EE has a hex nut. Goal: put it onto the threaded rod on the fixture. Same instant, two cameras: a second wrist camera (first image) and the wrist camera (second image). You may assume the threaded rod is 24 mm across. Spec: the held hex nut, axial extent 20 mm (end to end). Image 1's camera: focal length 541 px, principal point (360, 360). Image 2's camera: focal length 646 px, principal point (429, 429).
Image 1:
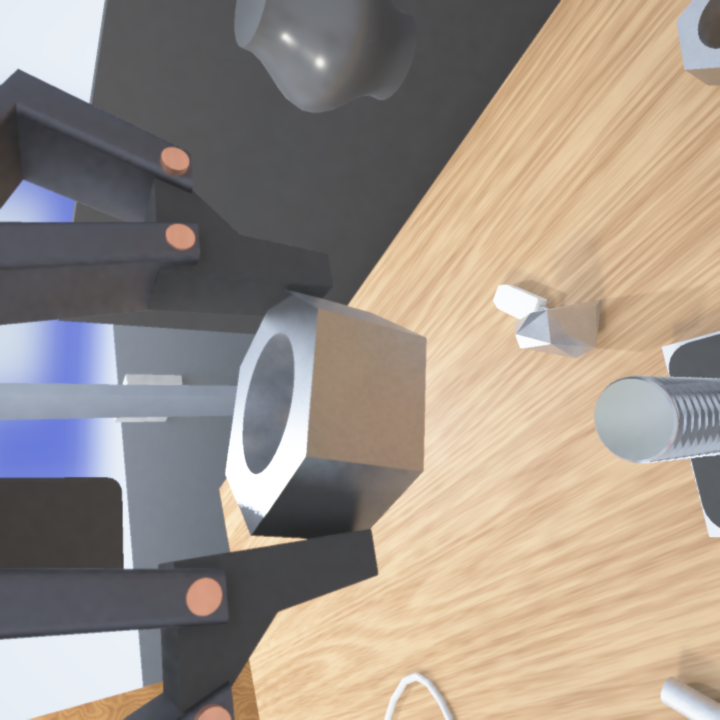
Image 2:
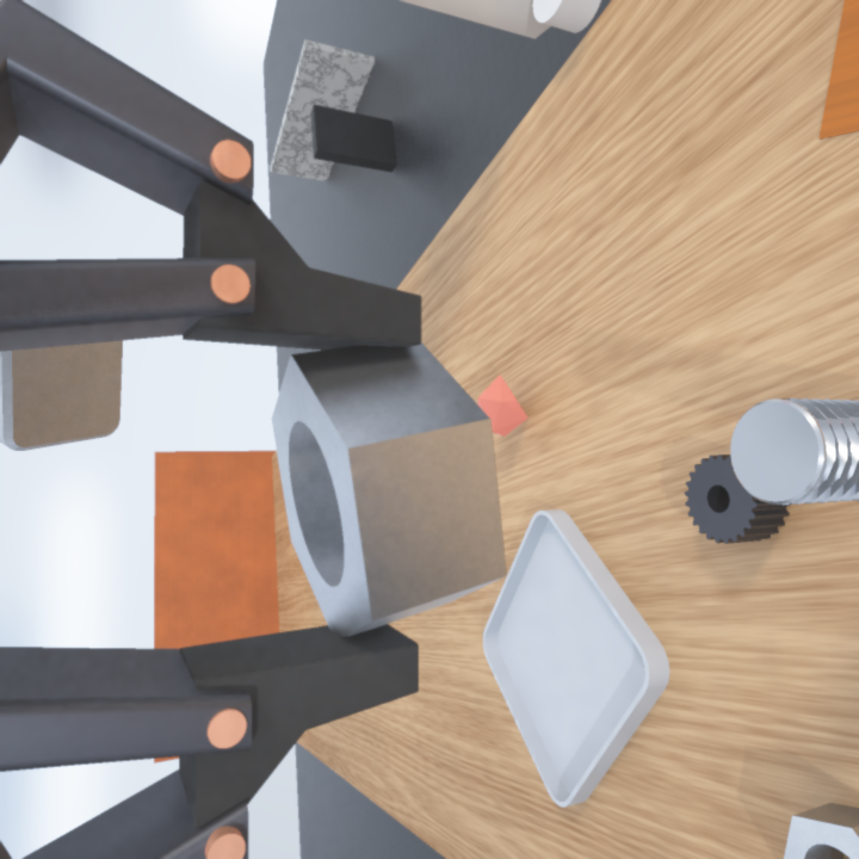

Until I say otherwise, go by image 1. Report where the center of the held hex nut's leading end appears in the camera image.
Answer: (366, 419)
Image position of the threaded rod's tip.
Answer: (631, 419)
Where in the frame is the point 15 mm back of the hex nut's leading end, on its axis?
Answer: (294, 407)
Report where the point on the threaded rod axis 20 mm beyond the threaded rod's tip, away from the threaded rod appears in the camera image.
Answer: (586, 421)
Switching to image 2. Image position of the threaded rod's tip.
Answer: (771, 451)
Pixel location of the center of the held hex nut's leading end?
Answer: (435, 474)
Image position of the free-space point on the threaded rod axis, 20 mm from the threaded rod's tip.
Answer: (703, 452)
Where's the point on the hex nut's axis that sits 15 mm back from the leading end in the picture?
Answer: (348, 495)
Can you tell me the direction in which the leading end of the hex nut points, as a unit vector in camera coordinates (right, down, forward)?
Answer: [0.88, -0.18, 0.43]
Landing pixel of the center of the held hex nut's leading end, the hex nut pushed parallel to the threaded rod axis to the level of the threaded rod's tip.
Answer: (788, 465)
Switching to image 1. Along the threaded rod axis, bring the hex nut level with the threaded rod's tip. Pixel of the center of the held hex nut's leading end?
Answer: (614, 413)
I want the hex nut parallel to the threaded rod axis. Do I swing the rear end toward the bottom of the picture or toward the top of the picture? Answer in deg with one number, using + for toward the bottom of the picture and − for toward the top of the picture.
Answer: 10
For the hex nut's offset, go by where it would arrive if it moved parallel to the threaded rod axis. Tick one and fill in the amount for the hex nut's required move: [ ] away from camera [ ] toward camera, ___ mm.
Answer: Toward camera, 4.7 mm
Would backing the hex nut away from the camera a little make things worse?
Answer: Yes
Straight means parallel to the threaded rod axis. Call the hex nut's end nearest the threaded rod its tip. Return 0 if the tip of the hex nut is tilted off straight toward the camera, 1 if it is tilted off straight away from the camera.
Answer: 0
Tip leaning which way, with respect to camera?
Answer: Toward the camera.
